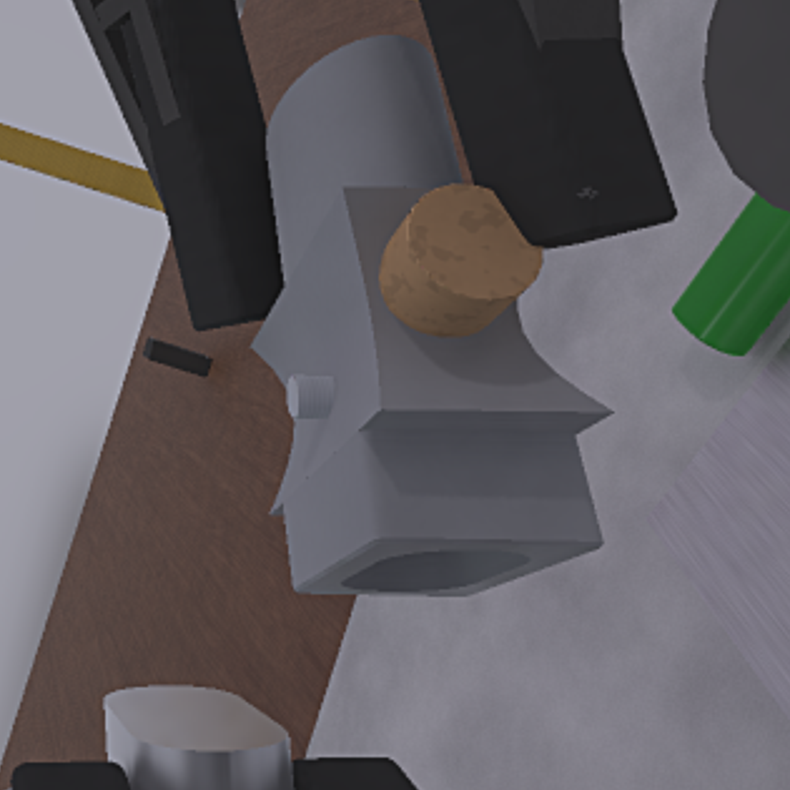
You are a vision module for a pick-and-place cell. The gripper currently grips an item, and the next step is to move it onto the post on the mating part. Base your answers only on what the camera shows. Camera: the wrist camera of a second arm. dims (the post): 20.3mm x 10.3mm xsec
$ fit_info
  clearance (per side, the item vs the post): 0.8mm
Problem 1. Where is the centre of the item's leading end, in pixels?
(429,573)
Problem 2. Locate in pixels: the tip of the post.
(188,714)
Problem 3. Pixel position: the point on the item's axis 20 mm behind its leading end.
(389,355)
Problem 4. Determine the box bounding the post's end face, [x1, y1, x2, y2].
[104, 685, 286, 750]
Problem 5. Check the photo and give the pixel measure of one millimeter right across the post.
14.3
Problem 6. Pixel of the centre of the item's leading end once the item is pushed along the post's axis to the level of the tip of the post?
(441,665)
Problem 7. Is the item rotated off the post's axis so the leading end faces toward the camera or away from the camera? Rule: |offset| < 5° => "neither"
toward
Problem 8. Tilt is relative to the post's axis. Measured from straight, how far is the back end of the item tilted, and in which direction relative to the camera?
14.0°, away from the camera
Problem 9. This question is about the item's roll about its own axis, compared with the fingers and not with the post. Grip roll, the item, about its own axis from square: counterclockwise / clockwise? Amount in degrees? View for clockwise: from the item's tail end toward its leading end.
26.6° clockwise
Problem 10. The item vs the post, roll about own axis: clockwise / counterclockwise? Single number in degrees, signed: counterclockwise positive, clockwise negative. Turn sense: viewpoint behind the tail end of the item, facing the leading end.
-4.2
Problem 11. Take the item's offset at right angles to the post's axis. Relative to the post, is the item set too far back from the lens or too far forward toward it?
Too far back from the lens, 21.9 mm.
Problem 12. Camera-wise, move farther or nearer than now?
Nearer
